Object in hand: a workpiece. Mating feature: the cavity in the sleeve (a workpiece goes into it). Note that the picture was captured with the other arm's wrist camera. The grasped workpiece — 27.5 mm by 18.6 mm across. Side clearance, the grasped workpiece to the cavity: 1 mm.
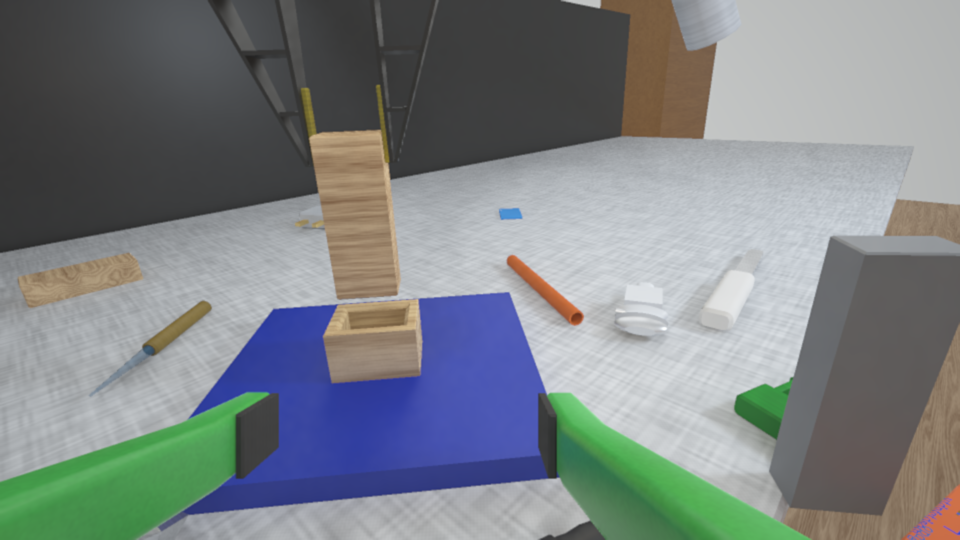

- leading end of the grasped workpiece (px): x=370, y=290
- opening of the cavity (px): x=374, y=315
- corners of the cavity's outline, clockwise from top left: x=347, y=308, x=406, y=304, x=403, y=323, x=339, y=328
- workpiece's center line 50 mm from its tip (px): x=356, y=185
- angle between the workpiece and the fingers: 0°
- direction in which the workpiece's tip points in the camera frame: [0.04, 0.93, 0.37]
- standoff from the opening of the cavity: 13.6 mm
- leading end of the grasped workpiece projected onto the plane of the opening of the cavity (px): x=374, y=315

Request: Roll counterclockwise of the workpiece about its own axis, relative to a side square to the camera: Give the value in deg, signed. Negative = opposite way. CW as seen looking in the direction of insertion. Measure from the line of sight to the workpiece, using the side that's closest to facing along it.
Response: -11

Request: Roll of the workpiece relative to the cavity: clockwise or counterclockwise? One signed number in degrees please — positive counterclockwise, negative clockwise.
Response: 0

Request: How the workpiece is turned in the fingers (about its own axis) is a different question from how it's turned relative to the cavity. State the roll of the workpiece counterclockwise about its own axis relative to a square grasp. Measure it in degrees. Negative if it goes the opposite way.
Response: 0
